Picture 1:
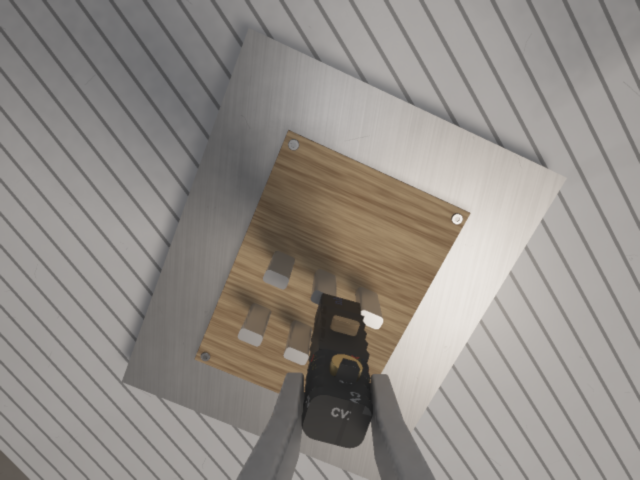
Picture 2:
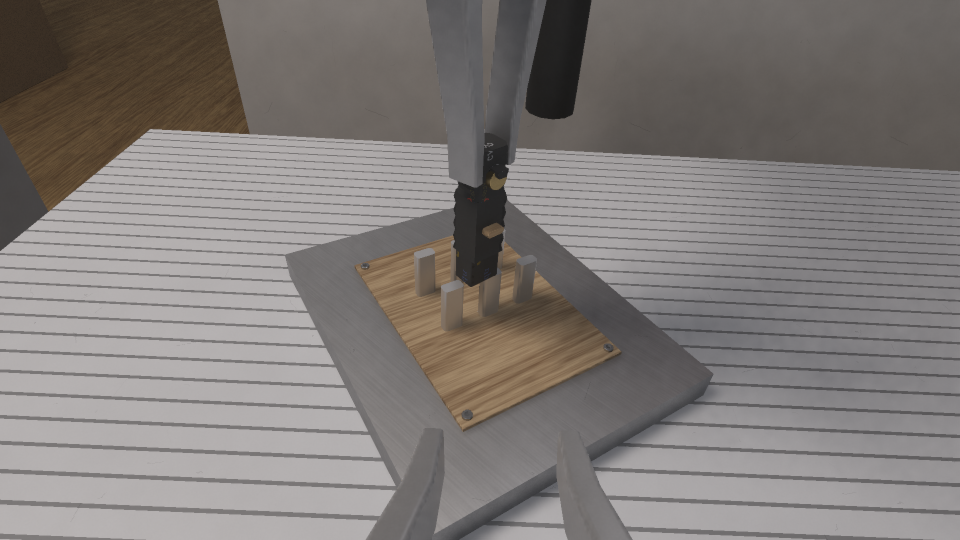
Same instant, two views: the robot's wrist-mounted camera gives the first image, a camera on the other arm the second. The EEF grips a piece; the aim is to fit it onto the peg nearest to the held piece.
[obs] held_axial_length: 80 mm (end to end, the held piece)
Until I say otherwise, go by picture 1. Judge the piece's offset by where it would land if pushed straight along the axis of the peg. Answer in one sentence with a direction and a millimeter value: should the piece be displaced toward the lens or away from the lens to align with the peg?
It should be displaced 5.2 mm toward the lens.

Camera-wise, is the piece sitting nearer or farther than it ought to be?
farther

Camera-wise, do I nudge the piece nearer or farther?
nearer

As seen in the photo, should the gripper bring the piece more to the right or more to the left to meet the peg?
It should bring it more to the left.

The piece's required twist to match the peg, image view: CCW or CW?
CW

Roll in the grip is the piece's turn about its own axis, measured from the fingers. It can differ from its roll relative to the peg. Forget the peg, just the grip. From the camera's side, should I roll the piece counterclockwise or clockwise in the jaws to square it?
counterclockwise

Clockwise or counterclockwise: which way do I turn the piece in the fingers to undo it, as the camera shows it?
counterclockwise

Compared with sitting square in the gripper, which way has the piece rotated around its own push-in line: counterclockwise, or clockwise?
It has rotated clockwise, by 16 degrees.
